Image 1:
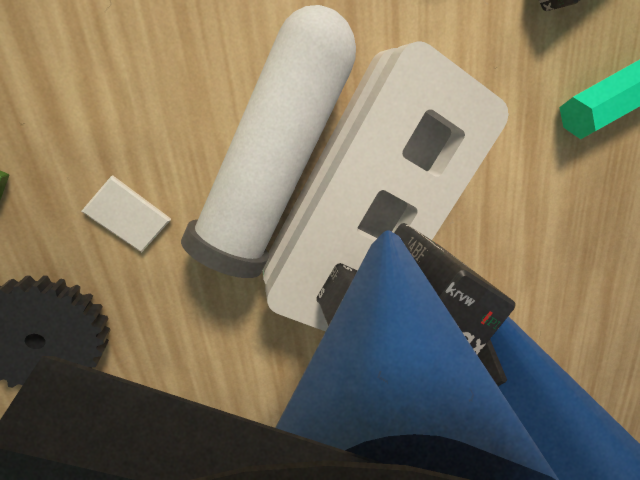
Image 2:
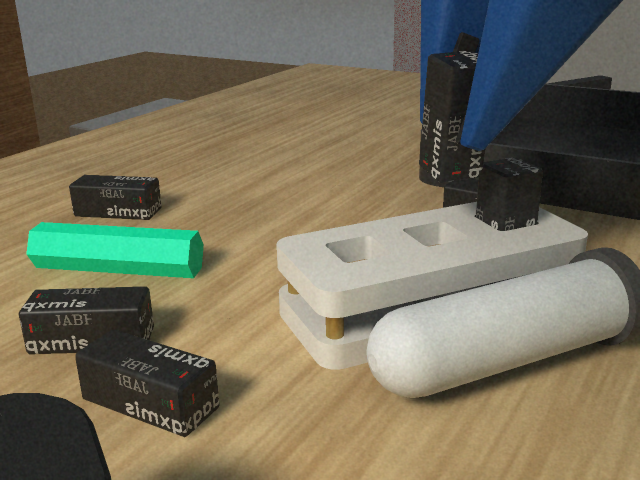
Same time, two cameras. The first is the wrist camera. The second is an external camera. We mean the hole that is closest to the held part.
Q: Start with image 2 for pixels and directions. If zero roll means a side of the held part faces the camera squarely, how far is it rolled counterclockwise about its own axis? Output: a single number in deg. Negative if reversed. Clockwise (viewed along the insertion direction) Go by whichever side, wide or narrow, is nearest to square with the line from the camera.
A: 30

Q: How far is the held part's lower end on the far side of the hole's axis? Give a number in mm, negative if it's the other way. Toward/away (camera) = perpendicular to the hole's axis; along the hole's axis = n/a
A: 3

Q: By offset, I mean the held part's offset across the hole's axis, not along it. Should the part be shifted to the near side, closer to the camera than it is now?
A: Yes

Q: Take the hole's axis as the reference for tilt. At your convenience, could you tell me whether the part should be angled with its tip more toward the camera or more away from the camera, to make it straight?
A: Toward

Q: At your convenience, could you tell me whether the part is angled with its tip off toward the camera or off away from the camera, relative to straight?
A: Away

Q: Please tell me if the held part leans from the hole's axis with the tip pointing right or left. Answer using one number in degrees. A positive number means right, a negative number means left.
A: -3

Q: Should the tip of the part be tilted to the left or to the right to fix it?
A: The tip should be tilted to the right.

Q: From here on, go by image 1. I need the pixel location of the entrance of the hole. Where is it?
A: [387, 220]

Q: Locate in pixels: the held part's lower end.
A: [406, 256]

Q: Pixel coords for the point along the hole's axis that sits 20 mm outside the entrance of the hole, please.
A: [415, 243]

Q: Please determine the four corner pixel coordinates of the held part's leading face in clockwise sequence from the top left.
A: [401, 224], [439, 248], [410, 286], [373, 264]

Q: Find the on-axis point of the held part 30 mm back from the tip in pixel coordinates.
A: [457, 308]

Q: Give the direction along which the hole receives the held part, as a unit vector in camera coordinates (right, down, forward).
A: [-0.21, -0.35, 0.91]

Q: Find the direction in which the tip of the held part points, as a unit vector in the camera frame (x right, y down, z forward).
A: [-0.12, -0.30, 0.95]

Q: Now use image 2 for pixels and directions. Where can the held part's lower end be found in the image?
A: [449, 171]

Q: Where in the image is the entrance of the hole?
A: [435, 233]

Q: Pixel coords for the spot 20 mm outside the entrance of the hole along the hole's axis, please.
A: [438, 171]

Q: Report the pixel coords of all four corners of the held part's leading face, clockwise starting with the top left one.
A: [420, 165], [458, 160], [479, 177], [440, 183]

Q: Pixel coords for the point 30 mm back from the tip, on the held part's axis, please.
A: [460, 73]

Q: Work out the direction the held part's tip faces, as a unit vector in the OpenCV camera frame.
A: [-0.01, 0.87, 0.49]

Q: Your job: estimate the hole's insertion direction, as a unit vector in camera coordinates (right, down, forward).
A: [0.02, 0.92, 0.40]

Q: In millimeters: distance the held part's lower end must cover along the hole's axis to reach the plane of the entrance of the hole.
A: 19 mm

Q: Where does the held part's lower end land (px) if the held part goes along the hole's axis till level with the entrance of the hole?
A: [446, 230]

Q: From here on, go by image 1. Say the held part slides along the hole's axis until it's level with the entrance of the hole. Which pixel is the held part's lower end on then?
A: [381, 232]
